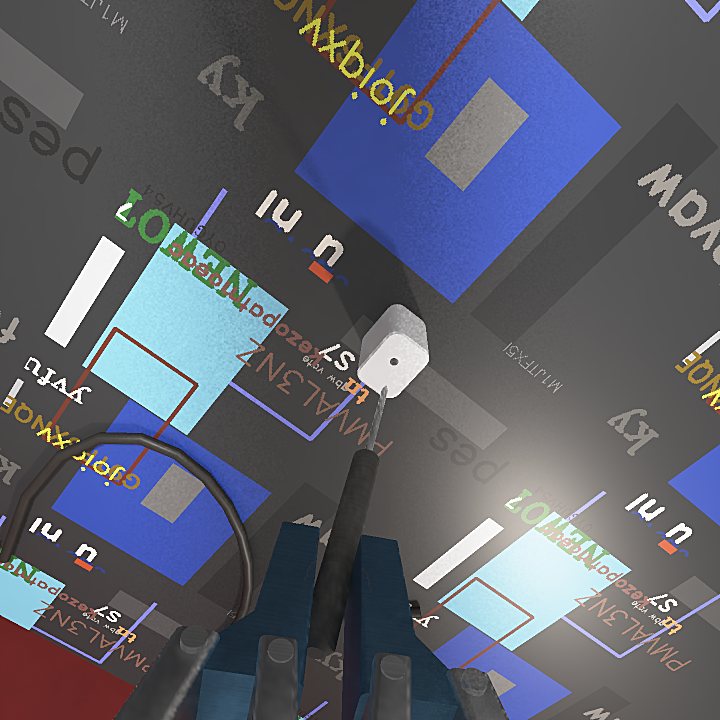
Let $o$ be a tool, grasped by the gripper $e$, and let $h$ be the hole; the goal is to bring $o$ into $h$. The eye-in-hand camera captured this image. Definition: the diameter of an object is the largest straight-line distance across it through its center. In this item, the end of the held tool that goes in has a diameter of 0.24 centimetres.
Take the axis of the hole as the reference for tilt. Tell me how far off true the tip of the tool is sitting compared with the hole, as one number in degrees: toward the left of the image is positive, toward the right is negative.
-7°
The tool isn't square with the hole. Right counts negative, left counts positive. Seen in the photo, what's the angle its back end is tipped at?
7°
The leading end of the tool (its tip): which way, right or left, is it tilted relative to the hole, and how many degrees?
Right, 7°
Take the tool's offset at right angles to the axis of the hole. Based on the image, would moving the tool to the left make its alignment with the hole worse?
Yes
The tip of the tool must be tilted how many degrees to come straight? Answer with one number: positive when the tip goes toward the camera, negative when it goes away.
-6°
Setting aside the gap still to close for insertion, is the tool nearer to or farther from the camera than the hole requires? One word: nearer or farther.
farther
